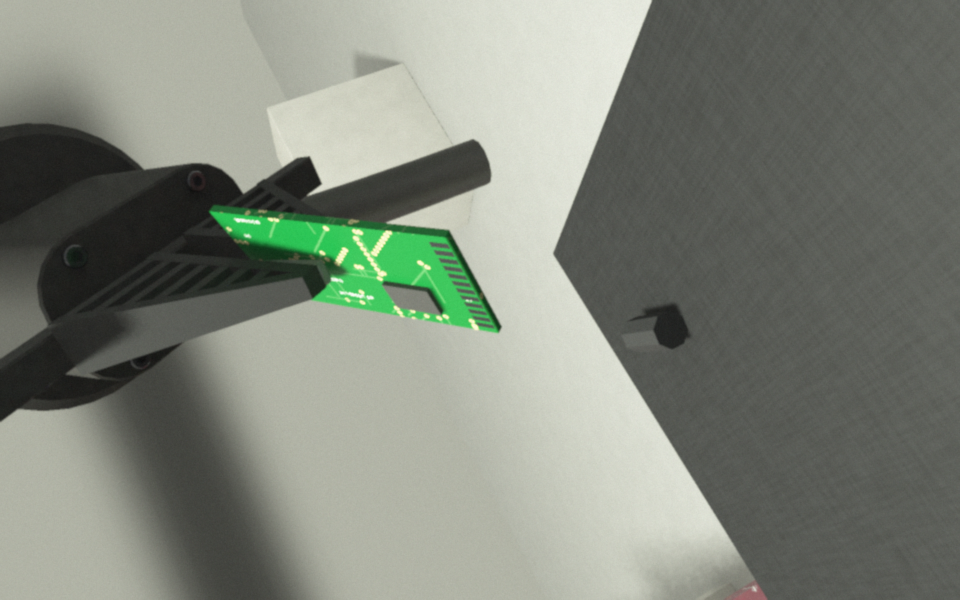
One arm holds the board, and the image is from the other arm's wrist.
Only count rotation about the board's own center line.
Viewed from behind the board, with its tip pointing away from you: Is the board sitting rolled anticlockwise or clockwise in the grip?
clockwise

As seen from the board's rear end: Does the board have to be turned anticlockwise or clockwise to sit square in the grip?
anticlockwise

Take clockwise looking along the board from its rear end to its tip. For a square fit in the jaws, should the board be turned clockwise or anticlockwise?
anticlockwise
